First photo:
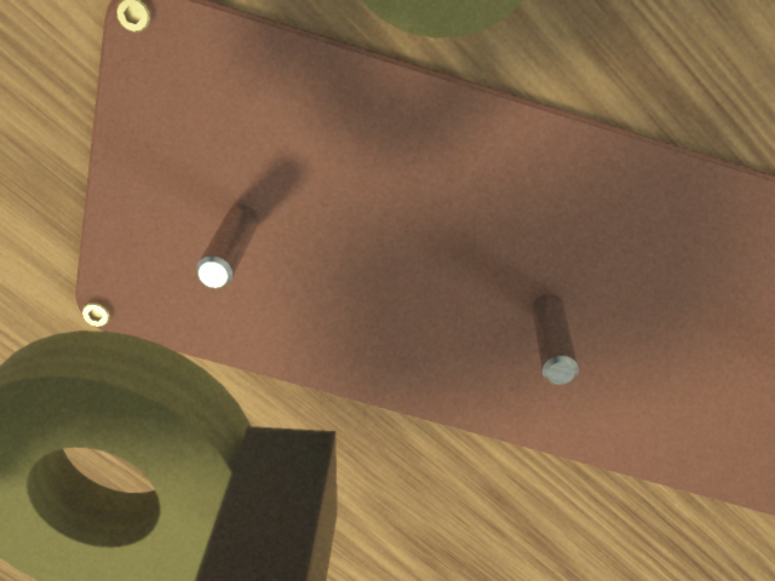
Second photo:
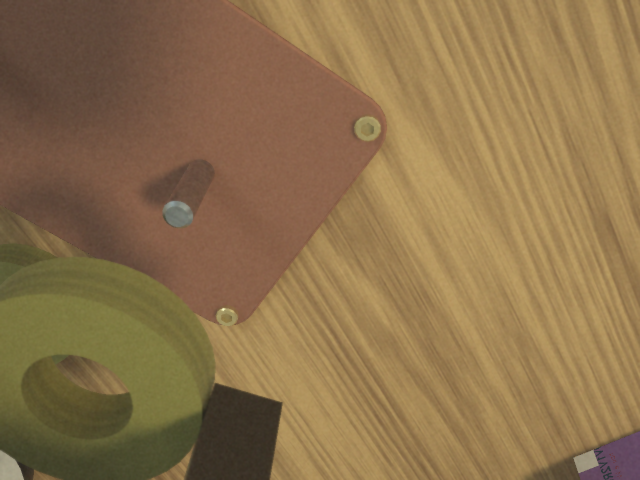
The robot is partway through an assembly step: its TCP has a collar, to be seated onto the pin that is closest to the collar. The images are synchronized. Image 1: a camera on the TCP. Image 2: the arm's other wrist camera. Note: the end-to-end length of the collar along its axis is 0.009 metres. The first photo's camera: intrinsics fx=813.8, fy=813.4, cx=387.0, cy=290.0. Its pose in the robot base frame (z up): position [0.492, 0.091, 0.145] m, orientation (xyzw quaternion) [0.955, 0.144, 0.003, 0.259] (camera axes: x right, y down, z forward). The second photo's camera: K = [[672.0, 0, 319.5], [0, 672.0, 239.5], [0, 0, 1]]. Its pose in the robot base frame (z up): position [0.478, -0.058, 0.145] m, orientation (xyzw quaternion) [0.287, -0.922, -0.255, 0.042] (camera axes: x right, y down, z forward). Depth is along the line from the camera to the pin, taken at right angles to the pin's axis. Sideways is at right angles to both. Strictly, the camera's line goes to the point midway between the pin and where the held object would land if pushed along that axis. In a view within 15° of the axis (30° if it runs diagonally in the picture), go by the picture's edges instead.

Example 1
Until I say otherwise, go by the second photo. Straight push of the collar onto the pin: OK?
Yes. It's lined up and straight, so push it straight on.
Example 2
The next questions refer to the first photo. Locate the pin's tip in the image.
(213, 275)
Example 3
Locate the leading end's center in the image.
(121, 446)
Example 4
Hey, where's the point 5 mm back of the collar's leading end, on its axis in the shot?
(107, 474)
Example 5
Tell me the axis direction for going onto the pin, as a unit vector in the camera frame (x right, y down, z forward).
[0.07, -0.49, 0.87]
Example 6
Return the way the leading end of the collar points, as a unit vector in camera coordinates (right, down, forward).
[0.07, -0.49, 0.87]
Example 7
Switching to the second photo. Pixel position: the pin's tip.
(176, 216)
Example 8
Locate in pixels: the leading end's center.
(100, 355)
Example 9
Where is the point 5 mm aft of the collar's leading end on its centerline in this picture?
(88, 378)
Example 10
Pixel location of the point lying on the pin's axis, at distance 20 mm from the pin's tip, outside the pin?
(148, 268)
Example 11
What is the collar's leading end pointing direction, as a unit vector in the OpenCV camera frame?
[0.07, -0.49, 0.87]
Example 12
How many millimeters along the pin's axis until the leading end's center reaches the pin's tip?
44.3 mm
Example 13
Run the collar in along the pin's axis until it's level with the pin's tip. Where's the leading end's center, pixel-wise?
(176, 216)
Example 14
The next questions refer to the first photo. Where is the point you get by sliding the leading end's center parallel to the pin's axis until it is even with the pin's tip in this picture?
(213, 275)
